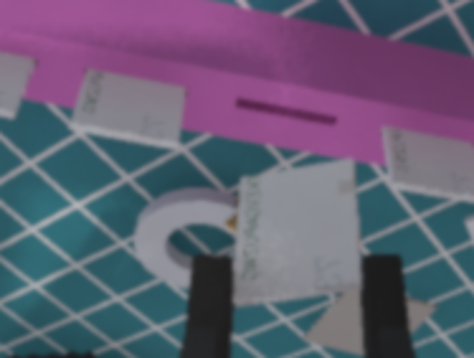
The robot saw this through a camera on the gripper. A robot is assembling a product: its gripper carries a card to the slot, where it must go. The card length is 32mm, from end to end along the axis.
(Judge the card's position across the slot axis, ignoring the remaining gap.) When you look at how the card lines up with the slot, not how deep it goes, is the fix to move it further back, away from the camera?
Yes
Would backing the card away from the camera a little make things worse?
No
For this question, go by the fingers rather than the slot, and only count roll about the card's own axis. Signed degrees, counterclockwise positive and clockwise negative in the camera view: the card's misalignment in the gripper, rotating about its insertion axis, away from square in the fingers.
14°
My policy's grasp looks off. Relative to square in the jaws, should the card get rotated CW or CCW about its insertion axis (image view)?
CW
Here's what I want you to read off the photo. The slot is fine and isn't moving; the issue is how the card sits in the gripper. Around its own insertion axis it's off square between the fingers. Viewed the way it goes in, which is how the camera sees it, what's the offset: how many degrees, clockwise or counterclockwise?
14 degrees counterclockwise
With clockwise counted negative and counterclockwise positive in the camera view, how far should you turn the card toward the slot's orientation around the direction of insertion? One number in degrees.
-29°
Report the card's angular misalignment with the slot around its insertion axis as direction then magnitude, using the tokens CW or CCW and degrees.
CCW 29
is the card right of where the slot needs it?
yes
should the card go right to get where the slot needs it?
no
